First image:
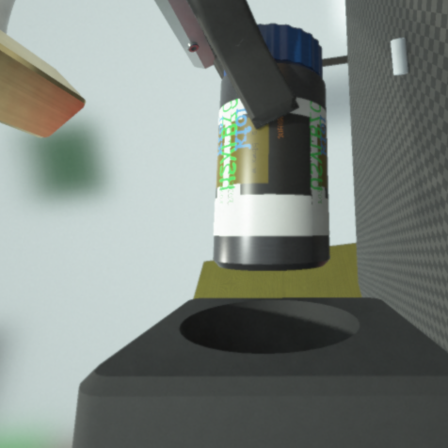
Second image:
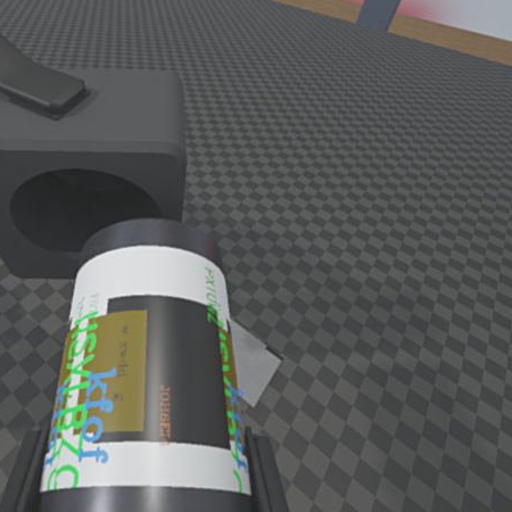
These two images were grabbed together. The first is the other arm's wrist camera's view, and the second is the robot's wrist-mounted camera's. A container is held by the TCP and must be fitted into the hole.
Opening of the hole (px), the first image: x=270, y=319
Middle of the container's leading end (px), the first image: x=272, y=264
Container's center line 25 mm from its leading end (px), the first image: x=272, y=186
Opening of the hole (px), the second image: x=87, y=221
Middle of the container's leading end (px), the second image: x=151, y=255
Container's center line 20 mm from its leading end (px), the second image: x=149, y=330
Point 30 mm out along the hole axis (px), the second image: x=68, y=324
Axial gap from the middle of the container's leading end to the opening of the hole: 11 mm
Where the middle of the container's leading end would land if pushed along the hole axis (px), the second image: x=152, y=221
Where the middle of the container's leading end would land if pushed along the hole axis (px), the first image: x=271, y=302
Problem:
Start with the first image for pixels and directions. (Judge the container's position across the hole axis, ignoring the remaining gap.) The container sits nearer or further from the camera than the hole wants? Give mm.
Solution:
Further, 19 mm.
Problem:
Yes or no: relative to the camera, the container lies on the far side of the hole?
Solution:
Yes
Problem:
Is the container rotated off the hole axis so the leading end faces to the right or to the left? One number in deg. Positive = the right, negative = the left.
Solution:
0.0
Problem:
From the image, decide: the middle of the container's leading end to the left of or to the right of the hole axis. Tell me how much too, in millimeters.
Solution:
0 mm
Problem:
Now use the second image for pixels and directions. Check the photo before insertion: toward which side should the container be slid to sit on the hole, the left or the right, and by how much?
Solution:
The left, 19 mm
